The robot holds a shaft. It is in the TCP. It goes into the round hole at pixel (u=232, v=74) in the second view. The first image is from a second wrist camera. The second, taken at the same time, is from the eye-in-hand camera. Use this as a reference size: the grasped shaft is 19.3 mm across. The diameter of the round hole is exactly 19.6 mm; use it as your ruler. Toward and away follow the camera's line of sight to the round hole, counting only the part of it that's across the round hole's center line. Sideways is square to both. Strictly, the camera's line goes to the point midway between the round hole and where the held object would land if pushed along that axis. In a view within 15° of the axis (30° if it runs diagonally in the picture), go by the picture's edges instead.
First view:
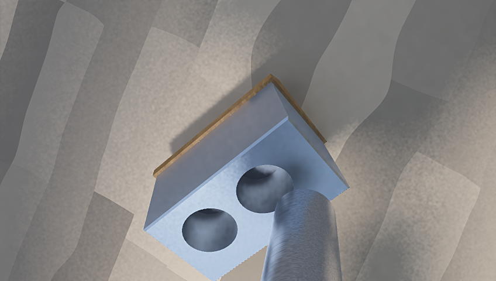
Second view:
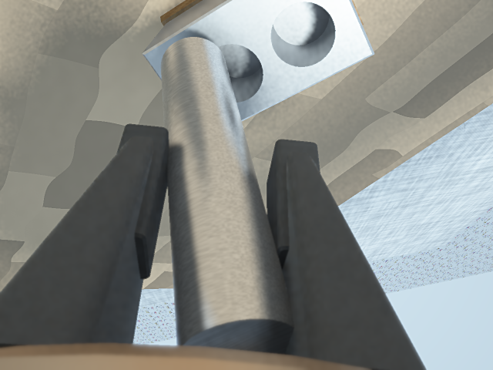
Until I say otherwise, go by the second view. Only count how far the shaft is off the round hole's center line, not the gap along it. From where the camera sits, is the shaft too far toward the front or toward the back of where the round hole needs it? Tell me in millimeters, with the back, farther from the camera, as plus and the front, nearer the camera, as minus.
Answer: -1.3 mm

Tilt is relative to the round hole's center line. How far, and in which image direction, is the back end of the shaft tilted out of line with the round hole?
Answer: 16° to the right

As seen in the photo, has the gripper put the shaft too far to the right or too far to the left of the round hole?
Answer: It has put it too far to the left.

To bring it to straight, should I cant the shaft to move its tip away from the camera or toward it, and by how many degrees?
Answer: Tip away from the camera, 4°
